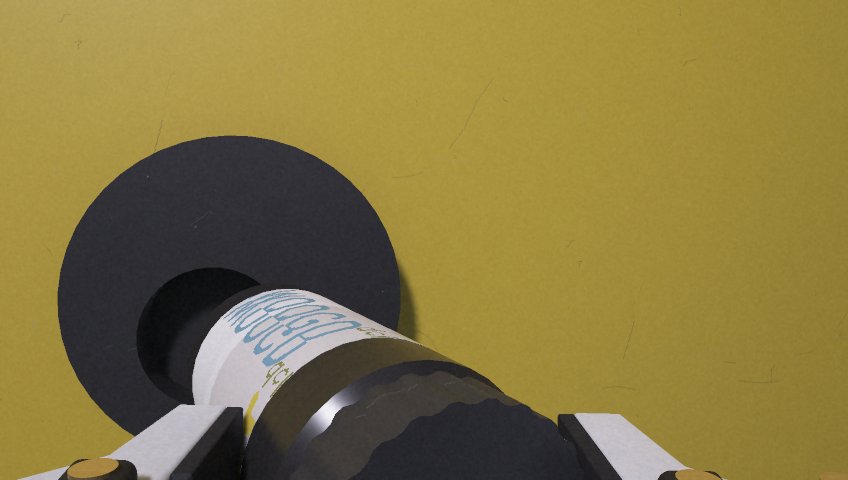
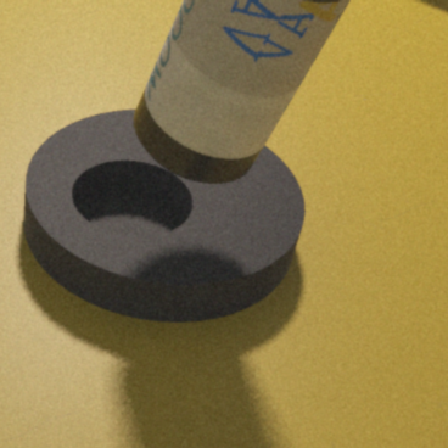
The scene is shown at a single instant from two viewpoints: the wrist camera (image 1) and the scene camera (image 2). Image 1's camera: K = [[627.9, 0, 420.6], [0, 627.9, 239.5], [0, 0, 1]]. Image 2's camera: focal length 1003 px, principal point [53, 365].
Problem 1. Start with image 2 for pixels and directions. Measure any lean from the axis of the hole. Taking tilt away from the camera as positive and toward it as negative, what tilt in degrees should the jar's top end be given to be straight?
+4°
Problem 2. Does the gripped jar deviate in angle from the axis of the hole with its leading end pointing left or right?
left
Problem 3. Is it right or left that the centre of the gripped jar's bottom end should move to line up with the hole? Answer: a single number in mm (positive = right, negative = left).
-15.6
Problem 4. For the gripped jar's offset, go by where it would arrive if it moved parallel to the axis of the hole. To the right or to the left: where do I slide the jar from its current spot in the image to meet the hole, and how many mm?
To the left, 15.6 mm
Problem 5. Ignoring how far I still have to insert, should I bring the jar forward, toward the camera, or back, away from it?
I should bring it back.
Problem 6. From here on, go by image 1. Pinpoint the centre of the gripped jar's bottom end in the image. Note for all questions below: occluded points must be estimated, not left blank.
[271, 361]
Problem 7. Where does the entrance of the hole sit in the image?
[212, 338]
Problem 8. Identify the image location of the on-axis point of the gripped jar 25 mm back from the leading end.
[298, 390]
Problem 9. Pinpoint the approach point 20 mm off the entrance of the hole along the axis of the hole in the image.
[204, 356]
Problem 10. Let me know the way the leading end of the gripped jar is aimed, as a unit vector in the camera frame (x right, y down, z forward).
[-0.45, -0.07, 0.89]
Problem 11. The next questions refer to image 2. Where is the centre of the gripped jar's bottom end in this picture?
[191, 141]
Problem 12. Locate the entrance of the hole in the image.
[132, 197]
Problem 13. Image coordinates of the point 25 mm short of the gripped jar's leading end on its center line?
[224, 76]
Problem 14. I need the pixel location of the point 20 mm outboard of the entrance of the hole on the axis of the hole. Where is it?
[139, 146]
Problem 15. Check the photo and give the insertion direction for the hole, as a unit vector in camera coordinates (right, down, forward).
[-0.06, 0.67, 0.74]
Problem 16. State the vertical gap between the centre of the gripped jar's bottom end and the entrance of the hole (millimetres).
28.6
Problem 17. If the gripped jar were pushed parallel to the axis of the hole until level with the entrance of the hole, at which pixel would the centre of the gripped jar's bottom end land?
[177, 214]
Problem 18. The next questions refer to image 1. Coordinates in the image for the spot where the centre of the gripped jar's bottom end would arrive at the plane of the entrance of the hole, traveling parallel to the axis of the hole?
[272, 335]
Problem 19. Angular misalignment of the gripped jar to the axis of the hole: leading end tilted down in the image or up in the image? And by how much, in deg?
0°
